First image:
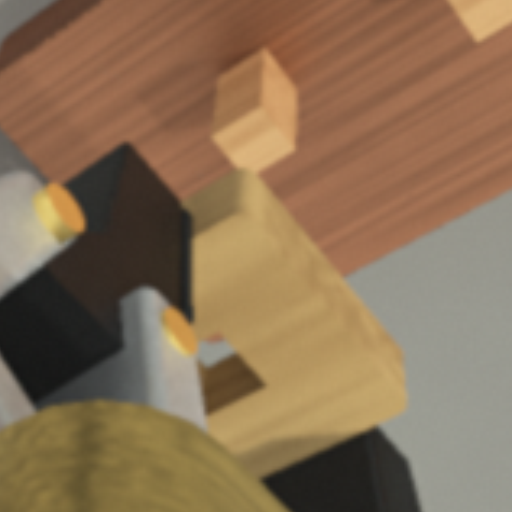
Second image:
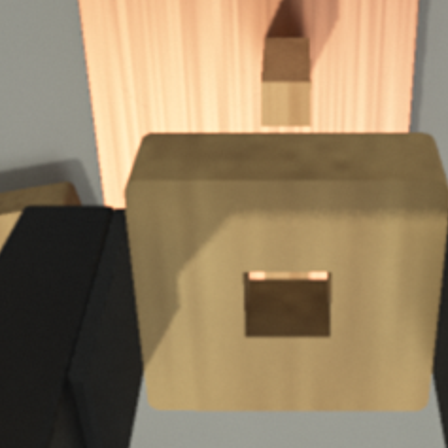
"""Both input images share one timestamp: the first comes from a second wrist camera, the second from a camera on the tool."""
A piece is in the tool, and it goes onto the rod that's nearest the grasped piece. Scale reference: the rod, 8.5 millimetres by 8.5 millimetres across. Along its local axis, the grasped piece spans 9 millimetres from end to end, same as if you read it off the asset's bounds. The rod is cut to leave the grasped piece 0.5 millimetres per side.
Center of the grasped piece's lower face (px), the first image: [214, 325]
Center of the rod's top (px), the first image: [253, 143]
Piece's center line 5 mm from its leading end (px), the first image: [211, 352]
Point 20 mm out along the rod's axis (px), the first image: [247, 222]
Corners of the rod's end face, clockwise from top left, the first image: [211, 136], [260, 106], [295, 149], [246, 178]
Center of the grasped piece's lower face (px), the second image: [288, 248]
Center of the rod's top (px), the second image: [286, 104]
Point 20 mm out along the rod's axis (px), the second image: [284, 174]
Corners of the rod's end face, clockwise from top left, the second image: [260, 82], [311, 82], [310, 126], [261, 126]
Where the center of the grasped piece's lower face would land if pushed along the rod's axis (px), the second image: [289, 87]
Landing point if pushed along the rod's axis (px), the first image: [231, 151]
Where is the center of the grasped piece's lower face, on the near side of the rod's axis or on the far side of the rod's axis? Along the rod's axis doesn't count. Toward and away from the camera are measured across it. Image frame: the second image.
Near side
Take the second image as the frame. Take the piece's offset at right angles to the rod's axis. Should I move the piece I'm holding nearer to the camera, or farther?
I should move it farther.
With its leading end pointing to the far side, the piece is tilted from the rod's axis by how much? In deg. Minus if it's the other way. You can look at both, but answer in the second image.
0.0
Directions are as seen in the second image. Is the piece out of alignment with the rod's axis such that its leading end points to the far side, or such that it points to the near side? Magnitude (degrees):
0.0°
